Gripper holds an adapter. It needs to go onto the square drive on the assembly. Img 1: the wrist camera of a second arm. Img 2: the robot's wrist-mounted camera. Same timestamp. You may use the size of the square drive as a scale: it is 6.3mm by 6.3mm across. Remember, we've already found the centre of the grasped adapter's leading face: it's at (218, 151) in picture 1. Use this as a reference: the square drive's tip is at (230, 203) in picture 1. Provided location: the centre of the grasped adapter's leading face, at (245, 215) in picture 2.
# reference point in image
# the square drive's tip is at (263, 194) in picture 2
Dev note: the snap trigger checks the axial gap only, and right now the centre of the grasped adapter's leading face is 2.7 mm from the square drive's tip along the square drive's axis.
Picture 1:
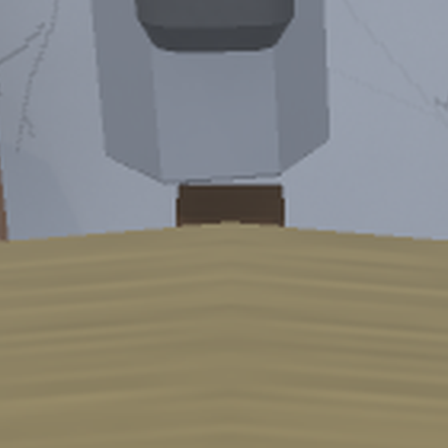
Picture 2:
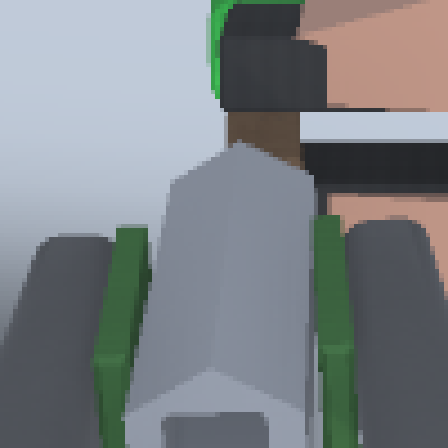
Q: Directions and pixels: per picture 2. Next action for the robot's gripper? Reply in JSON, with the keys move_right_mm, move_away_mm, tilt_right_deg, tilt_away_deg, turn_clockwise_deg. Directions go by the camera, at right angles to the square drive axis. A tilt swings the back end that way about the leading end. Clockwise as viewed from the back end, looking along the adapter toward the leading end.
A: {"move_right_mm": 1.5, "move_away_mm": -0.8, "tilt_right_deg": 2, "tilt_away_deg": -4, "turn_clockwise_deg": 2}
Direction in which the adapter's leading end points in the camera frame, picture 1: [0.06, 0.90, 0.43]
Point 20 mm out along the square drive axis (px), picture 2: (263, 290)
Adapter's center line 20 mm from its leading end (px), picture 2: (232, 329)
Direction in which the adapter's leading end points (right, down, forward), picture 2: [0.08, -0.42, 0.90]
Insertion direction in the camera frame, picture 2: [0.04, -0.36, 0.93]
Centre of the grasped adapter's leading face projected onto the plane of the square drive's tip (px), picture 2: (245, 203)
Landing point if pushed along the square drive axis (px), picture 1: (218, 193)
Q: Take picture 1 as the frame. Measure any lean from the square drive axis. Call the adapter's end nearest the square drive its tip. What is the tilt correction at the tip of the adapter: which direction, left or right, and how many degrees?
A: Left, 4°
